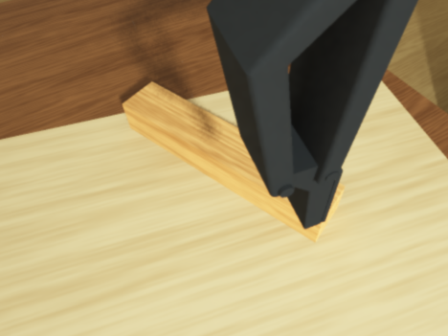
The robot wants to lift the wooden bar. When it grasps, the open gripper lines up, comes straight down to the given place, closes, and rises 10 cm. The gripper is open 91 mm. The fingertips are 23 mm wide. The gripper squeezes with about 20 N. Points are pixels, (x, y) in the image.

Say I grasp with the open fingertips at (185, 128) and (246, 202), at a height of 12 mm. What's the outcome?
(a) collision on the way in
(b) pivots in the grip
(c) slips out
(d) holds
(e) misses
a
